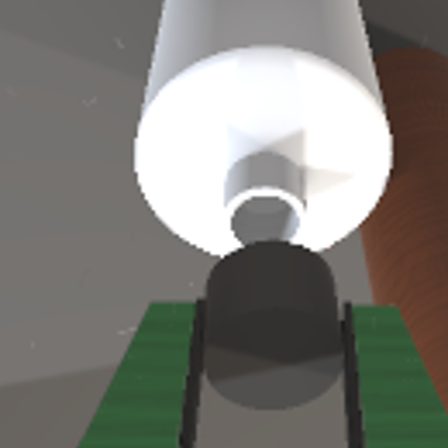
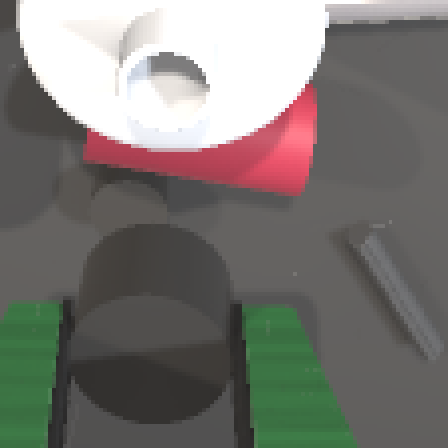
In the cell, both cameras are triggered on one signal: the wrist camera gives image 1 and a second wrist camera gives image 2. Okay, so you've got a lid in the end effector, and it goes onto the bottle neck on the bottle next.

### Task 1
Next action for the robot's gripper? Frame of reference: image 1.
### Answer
Tilt the lid's back end 2 deg towards the camera, pivoting on its leading end. Shift the lid 0.6 mm left and 10.8 mm away from the camera. Then push it straight on.
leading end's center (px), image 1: [270, 289]
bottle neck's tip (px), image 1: [265, 222]
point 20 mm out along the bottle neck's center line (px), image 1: [266, 308]
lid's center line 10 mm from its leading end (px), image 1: [273, 345]
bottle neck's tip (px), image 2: [167, 88]
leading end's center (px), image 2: [156, 283]
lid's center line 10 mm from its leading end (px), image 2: [151, 345]
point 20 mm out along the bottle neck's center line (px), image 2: [162, 178]
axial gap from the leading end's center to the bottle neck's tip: 27.0 mm
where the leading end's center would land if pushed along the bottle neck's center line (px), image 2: [163, 148]
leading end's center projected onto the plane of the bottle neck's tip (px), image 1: [267, 173]
